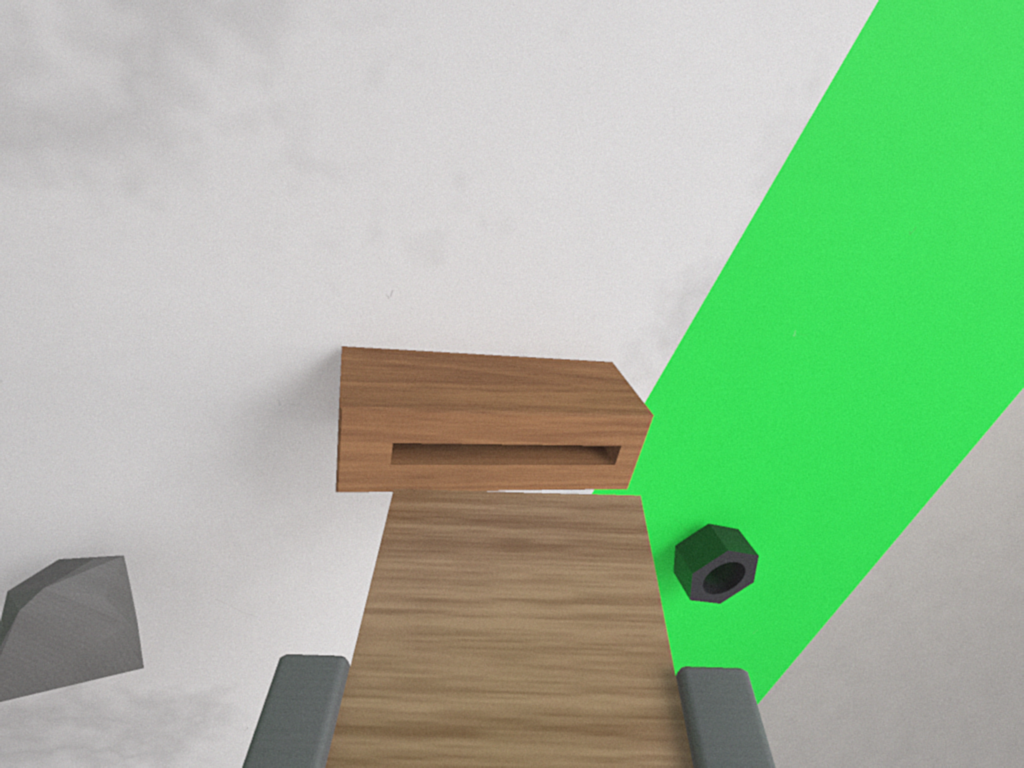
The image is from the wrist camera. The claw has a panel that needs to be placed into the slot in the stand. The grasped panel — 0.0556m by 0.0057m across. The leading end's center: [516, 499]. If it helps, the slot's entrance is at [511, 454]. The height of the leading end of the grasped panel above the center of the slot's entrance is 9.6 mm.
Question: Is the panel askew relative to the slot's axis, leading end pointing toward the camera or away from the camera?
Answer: Toward

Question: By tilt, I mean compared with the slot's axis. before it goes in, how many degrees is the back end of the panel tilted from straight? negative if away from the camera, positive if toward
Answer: -3°

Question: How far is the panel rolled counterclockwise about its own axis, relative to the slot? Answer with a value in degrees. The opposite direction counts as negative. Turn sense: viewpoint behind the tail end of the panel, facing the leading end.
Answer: +11

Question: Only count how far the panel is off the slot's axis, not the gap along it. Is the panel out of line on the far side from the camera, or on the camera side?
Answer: On the far side from the camera, 4.9 mm.

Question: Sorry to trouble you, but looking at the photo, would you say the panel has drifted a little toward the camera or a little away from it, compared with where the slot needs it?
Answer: away

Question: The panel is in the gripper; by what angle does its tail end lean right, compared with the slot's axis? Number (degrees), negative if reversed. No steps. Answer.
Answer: -16

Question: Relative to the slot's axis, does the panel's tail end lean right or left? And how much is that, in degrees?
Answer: Left, 16 deg

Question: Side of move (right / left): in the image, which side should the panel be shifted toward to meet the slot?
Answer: Right
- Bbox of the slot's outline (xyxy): [390, 442, 621, 465]
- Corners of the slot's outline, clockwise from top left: [392, 442], [621, 445], [615, 465], [390, 464]
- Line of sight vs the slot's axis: 40 deg
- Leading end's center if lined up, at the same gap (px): [521, 481]
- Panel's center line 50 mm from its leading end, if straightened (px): [591, 716]
